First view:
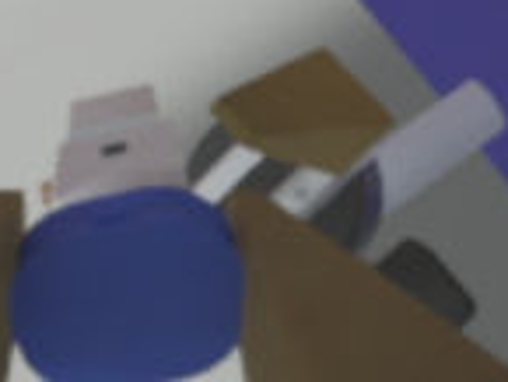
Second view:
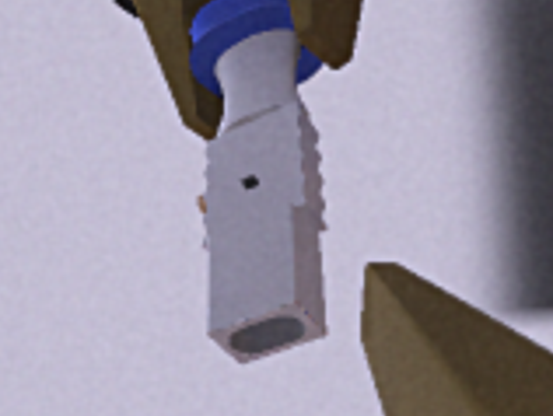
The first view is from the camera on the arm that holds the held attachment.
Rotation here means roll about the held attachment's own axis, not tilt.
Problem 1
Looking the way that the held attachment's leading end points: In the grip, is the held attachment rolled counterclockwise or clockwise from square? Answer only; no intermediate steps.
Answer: Counterclockwise
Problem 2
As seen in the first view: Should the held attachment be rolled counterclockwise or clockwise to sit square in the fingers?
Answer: Clockwise
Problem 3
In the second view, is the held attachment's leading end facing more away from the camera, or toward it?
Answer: Toward
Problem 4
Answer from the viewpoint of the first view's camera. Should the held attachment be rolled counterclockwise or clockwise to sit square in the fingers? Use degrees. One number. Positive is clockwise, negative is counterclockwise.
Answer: 13
